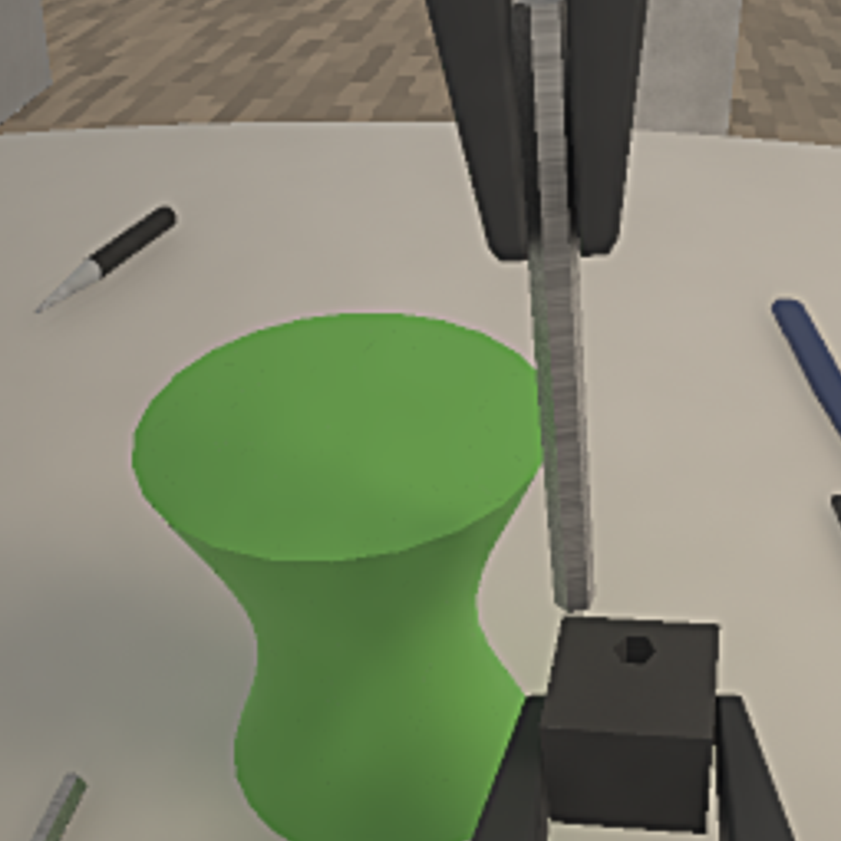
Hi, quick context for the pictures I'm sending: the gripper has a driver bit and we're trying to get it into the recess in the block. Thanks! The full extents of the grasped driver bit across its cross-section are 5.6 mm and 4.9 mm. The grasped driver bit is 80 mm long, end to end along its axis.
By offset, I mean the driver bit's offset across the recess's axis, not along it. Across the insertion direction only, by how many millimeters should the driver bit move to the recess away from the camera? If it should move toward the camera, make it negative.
-2.2 mm
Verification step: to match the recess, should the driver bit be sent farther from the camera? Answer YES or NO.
NO
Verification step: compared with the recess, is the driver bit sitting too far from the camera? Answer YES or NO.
YES
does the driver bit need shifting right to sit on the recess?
yes
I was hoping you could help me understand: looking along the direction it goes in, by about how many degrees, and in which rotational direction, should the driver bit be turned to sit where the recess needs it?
20° clockwise
